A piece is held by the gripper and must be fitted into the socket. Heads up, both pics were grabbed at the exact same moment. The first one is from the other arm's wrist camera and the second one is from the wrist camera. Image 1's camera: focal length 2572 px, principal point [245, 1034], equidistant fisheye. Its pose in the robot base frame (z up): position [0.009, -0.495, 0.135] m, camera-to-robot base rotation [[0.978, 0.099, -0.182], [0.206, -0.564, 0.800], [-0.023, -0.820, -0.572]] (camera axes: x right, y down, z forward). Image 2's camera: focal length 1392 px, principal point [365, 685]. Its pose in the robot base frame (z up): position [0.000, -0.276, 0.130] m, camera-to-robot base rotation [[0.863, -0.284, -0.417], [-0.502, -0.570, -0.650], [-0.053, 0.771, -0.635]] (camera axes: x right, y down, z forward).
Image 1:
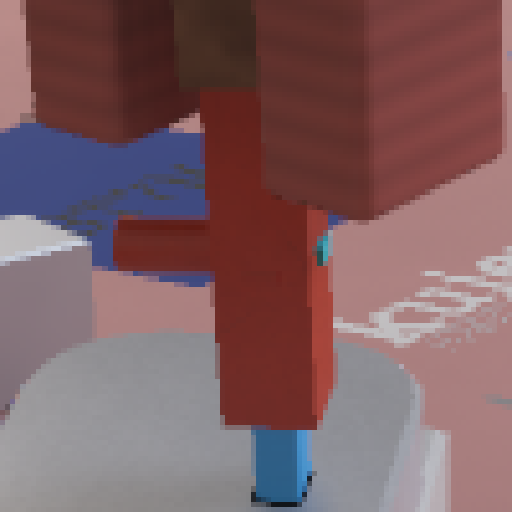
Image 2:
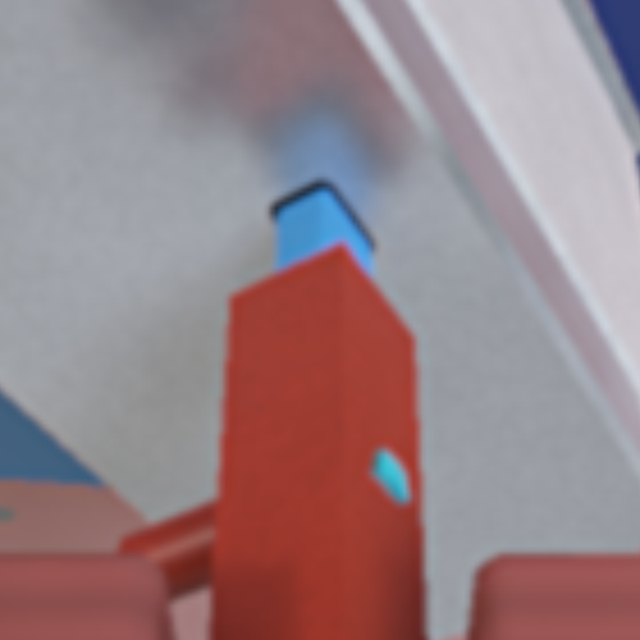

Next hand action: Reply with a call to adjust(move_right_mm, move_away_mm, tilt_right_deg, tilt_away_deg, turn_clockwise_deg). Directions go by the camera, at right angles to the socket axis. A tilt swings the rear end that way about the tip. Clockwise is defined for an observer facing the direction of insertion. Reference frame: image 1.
adjust(-0.2, 0.0, 0, 0, 0)
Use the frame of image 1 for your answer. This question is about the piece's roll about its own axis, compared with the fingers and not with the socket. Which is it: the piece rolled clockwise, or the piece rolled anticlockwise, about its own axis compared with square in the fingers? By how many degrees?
Anticlockwise, 31 degrees
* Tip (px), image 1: [284, 484]
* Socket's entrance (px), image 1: [282, 486]
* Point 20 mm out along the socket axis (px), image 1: [270, 256]
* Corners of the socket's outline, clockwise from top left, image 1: [265, 466], [313, 469], [299, 506], [250, 503]
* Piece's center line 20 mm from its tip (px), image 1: [271, 254]
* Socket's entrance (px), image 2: [322, 229]
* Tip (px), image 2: [325, 230]
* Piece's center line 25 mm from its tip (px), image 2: [322, 571]
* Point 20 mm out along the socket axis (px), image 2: [322, 491]
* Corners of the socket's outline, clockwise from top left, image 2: [268, 209], [325, 179], [376, 250], [320, 276]
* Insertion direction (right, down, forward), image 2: [-0.02, -0.84, 0.54]
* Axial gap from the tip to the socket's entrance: 0.2 mm
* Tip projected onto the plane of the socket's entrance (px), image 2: [325, 228]
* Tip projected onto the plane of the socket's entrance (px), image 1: [284, 486]
